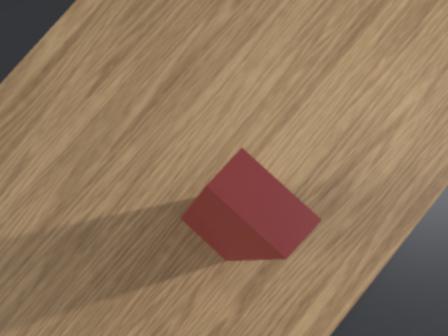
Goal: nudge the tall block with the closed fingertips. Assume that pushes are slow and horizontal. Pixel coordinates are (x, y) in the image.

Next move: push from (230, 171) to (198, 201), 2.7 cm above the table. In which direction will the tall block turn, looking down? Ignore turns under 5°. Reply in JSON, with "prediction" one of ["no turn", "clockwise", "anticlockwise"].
{"prediction": "anticlockwise"}
